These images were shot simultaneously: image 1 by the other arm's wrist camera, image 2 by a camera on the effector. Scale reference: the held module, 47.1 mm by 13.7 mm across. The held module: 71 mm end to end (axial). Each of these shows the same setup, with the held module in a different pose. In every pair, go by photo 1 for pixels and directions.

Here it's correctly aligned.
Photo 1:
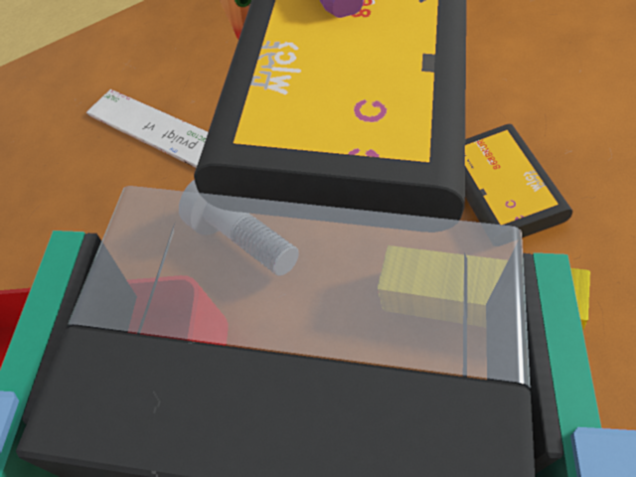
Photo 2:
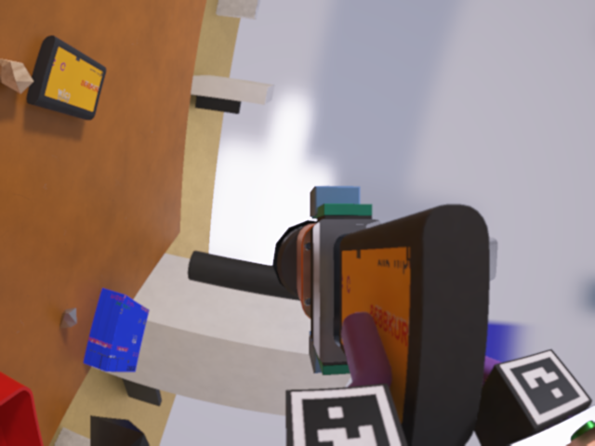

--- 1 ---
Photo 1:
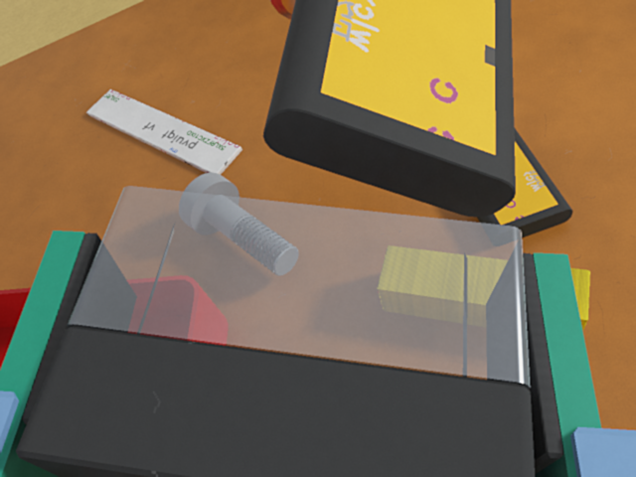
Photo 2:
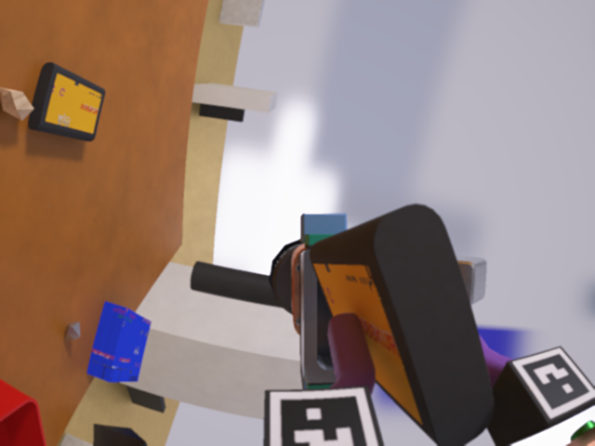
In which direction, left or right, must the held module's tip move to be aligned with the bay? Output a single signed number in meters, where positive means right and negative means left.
-0.0107

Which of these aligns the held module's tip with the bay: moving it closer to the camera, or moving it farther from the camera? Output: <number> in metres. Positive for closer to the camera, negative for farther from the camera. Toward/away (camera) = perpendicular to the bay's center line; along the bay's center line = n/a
-0.0015

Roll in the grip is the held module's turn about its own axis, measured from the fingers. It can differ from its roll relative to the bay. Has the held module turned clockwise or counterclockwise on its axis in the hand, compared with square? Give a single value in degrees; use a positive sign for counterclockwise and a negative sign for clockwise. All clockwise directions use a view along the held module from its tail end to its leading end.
21

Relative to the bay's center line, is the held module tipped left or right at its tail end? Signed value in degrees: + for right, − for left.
0

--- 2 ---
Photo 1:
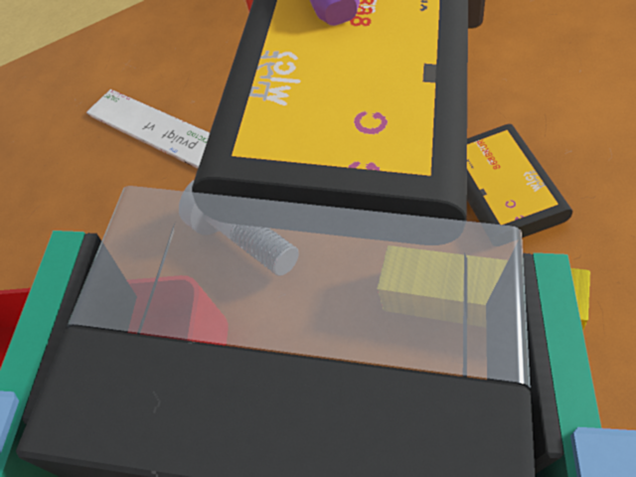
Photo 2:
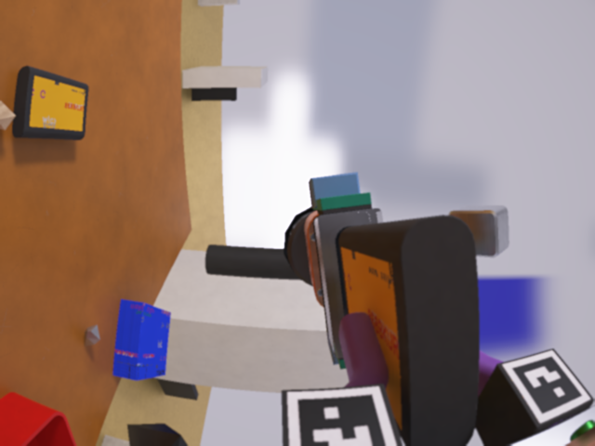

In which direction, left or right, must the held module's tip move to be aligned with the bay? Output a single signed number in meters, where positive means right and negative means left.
-0.0003

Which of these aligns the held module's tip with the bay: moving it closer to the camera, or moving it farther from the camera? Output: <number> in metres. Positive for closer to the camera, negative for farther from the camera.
0.0000

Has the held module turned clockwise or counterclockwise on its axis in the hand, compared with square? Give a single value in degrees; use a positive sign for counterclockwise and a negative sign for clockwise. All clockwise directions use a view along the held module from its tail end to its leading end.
7

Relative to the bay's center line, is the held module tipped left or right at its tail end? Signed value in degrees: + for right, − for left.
0

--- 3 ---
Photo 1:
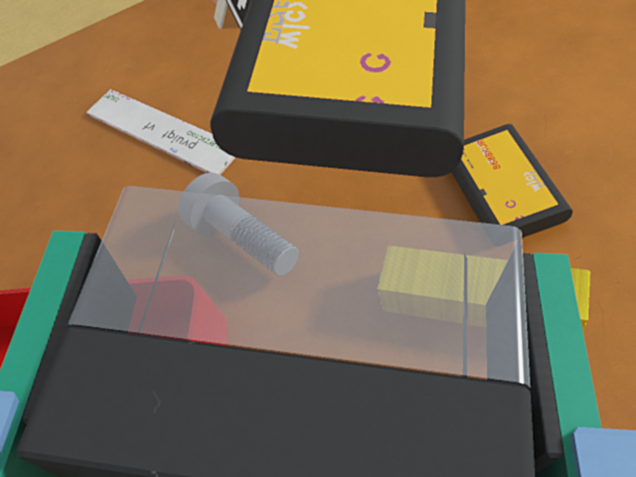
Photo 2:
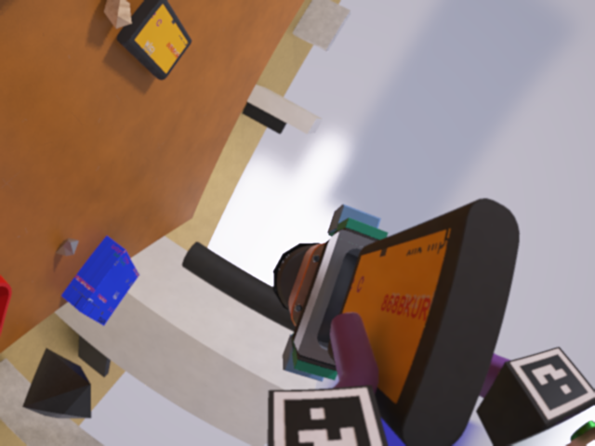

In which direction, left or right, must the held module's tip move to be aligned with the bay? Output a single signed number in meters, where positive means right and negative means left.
0.0002

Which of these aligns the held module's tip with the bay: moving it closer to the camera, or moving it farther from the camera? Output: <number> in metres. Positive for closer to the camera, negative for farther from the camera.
0.0000

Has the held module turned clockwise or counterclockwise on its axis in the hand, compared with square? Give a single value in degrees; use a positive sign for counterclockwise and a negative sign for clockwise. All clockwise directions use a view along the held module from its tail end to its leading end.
-20

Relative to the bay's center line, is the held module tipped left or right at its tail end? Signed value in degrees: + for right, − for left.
0
